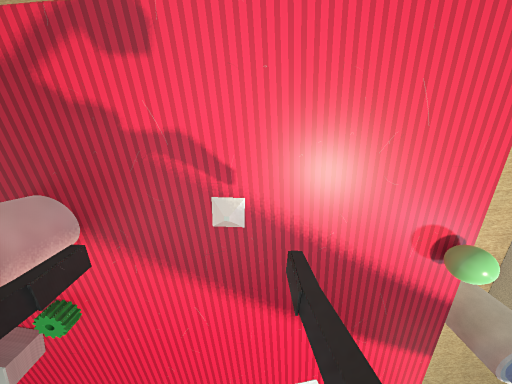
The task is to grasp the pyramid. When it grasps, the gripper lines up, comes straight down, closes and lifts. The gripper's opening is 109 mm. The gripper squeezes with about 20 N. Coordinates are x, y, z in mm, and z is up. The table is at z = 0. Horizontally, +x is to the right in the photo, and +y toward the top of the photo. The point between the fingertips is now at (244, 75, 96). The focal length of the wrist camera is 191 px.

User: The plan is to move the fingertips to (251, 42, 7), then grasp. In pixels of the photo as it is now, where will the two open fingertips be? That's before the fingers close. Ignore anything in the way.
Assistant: (174, 225) and (278, 228)

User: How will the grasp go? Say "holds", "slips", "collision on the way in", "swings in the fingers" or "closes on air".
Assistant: slips

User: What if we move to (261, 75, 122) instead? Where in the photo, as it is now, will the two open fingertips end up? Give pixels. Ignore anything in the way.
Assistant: (79, 296) and (336, 302)

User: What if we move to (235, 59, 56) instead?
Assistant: (125, 239) and (266, 243)

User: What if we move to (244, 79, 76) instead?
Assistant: (112, 229) and (282, 234)

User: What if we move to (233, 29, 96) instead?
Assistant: (93, 316) and (266, 319)

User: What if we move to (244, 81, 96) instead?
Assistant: (85, 246) and (287, 252)

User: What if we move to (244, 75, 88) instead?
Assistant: (99, 247) and (284, 252)

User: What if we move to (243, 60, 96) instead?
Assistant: (94, 277) and (283, 281)
